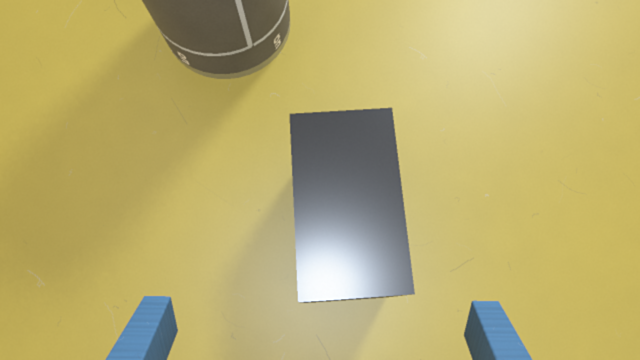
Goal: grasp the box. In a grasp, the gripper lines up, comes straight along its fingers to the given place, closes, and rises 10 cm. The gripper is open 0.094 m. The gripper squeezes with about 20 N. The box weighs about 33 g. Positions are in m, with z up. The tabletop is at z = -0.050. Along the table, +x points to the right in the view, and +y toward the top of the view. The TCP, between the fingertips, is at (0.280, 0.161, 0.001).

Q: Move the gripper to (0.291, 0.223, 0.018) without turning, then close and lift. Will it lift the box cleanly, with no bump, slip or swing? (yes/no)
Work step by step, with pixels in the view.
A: Open fingertips: (208, 116) and (501, 119)
Their height above the table: 0.068 m
Way in: clear.
Between the pads: nothing. They close 0.005 m short of it.
Answer: no

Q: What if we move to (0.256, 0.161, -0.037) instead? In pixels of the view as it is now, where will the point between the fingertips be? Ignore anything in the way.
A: (261, 314)

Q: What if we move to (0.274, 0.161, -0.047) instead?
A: (305, 313)

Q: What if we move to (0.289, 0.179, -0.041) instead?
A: (341, 270)
